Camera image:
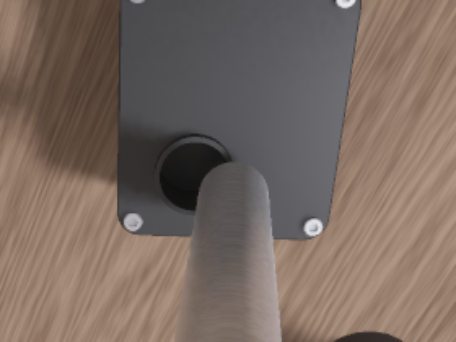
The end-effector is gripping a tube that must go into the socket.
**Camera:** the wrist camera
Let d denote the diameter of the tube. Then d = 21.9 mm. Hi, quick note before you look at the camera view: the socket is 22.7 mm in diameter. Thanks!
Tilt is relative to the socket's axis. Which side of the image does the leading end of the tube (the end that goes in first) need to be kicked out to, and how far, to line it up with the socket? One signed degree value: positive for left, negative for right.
6°

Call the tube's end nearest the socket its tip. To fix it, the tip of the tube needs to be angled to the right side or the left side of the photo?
It needs to be angled to the left side.

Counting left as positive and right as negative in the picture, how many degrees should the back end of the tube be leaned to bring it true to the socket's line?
-6°

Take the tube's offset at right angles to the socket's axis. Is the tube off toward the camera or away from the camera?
away from the camera

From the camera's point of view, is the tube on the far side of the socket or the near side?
The far side

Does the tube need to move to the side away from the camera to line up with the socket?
No

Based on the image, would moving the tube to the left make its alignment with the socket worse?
No
